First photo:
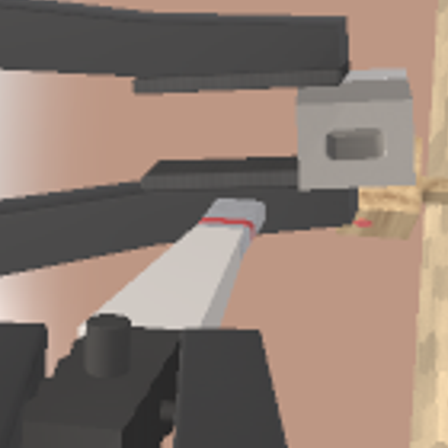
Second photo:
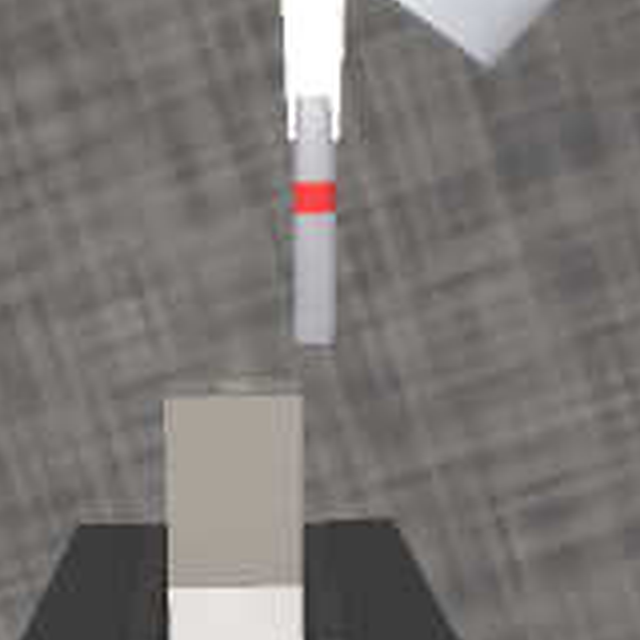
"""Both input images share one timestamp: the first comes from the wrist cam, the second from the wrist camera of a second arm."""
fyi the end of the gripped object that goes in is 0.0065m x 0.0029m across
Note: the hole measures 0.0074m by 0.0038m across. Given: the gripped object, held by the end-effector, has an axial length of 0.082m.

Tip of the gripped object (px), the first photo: [240, 210]
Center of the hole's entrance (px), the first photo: [355, 145]
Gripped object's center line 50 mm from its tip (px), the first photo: [154, 339]
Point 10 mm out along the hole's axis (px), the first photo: [356, 162]
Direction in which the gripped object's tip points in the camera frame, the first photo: [0.18, -0.24, 0.95]
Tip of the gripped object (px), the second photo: [315, 335]
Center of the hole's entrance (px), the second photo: [234, 387]
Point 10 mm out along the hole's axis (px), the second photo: [232, 266]
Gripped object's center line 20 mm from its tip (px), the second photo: [315, 59]
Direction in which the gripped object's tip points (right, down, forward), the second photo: [0.01, 0.95, 0.31]
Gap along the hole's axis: 5.3 mm
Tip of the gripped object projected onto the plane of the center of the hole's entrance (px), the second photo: [316, 406]
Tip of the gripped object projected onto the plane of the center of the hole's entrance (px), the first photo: [242, 200]
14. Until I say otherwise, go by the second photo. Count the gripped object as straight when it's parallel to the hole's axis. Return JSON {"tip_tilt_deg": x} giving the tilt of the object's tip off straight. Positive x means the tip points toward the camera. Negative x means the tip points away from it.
{"tip_tilt_deg": -7}
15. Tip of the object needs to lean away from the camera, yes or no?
No
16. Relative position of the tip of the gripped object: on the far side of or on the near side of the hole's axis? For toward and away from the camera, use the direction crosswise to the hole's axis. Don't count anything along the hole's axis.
Near side
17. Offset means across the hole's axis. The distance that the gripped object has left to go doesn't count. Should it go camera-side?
No.
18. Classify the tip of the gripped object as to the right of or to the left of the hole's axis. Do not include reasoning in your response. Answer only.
Right
